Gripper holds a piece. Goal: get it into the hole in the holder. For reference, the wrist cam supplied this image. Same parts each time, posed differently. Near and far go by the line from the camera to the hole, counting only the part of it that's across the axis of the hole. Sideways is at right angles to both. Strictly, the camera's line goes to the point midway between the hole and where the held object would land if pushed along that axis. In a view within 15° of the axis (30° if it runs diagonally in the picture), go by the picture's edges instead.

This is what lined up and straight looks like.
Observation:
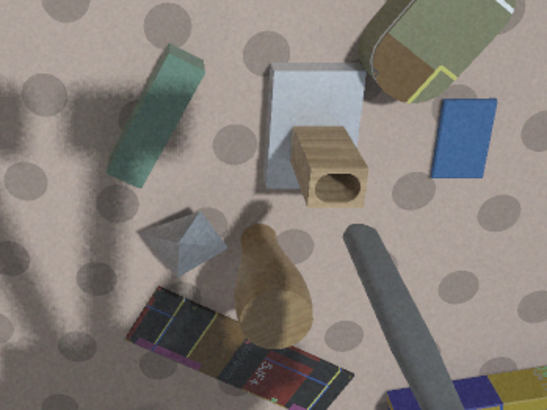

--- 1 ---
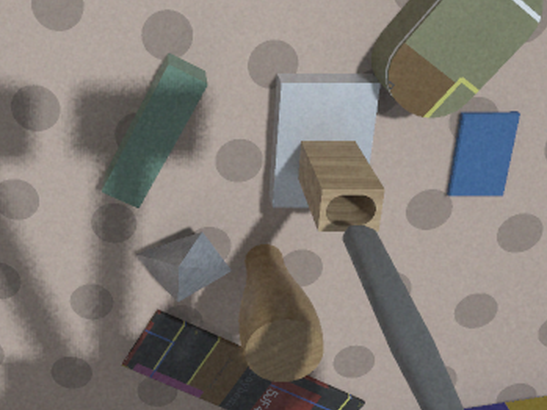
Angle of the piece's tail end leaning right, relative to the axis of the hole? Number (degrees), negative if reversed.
0
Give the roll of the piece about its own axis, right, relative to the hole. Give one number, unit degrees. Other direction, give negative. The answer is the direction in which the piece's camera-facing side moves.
0
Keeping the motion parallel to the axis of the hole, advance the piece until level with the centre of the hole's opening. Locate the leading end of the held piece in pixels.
(350, 216)

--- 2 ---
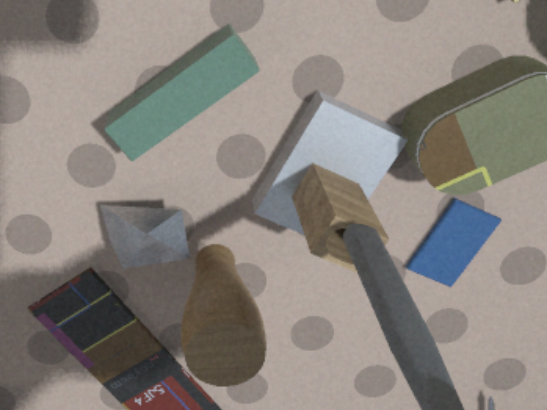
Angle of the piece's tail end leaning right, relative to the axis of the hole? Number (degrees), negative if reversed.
0
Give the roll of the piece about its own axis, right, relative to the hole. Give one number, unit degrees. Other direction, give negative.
-25
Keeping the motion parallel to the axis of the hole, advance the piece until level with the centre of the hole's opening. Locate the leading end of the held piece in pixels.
(355, 225)
